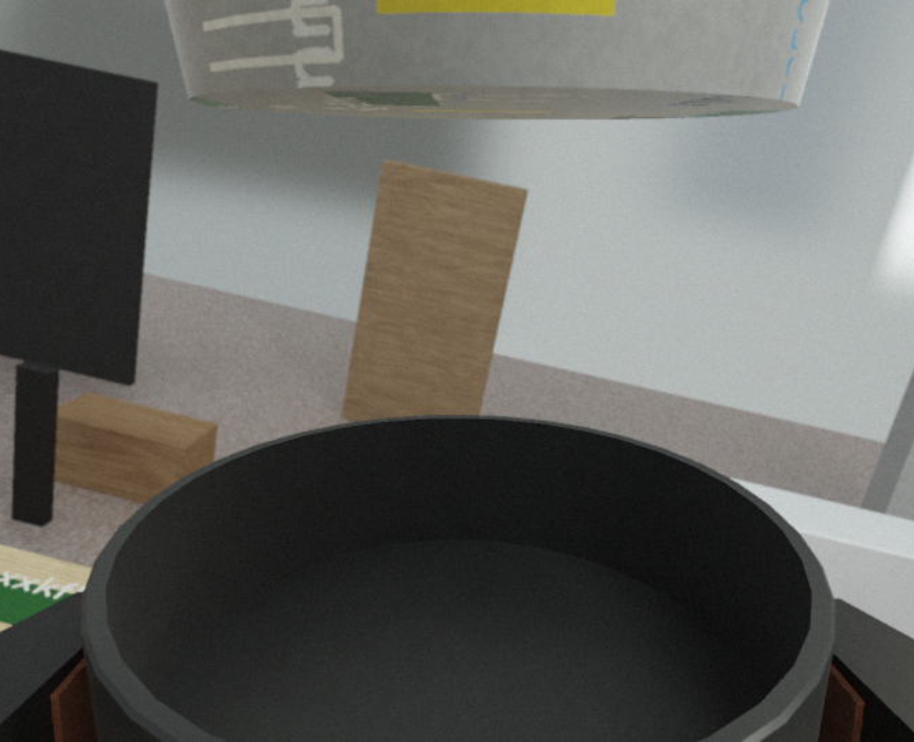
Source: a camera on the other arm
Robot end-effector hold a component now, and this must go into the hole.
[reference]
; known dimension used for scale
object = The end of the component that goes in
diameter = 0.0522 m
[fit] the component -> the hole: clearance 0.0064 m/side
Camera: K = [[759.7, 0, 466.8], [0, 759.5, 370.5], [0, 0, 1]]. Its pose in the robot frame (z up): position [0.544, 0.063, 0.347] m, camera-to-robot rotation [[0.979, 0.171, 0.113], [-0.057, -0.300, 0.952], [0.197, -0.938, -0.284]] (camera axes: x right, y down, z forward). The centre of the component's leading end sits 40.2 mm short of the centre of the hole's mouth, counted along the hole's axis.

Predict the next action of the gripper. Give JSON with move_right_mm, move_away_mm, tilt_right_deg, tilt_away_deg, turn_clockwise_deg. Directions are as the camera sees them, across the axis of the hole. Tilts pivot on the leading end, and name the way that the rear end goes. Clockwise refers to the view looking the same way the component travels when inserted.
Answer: {"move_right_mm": -2.3, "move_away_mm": -4.6, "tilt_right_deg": 0, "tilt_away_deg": 0, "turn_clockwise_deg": 0}
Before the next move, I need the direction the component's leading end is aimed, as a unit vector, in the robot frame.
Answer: [0.18, -0.02, -0.98]
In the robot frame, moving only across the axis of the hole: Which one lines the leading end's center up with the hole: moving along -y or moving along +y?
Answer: -y
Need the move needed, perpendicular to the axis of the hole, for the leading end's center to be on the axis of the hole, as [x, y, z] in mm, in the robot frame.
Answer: [-2.6, -4.5, -0.4]
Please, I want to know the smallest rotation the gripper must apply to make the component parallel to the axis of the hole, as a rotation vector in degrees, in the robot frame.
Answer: [0, 0, 0]
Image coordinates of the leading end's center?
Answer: [490, 108]
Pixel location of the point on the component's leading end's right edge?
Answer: [775, 112]
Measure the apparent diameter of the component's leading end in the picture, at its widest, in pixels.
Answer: 608
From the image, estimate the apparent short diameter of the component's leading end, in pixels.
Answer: 33
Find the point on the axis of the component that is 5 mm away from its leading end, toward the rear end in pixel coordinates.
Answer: [491, 49]
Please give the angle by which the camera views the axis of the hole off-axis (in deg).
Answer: 62
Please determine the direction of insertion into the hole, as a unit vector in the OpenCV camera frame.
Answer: [-0.01, 0.96, 0.28]
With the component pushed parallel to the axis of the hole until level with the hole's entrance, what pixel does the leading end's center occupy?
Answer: [482, 507]
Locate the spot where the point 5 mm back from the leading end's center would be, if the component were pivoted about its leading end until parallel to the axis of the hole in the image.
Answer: [491, 49]
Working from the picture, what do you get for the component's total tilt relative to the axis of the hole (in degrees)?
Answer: 0
